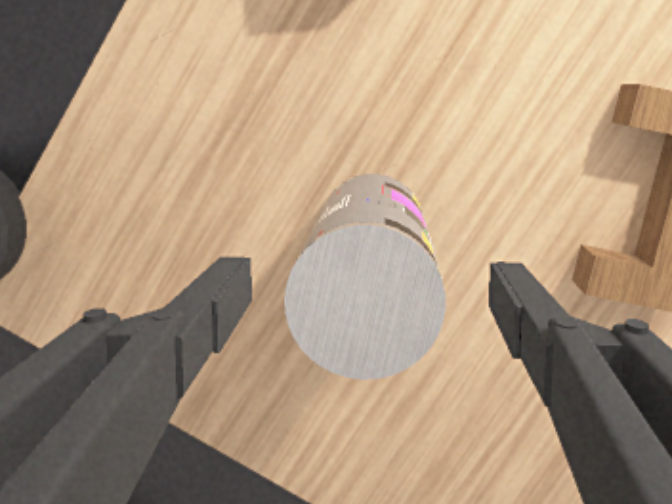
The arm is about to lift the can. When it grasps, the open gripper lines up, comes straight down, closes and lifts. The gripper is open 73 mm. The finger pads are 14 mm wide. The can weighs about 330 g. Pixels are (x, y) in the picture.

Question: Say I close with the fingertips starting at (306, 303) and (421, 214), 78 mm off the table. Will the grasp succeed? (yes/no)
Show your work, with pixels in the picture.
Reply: Way in: clear.
The fingers overlap it by 44 mm from their tips.
Width at the pads: 65 mm
Once gripped, the pads press on it head-on.
Weight: about 330 g
Center of mass: (369, 255), 4 mm horizontally from the middle of where it's gripped
The pads can hold that.
Answer: yes
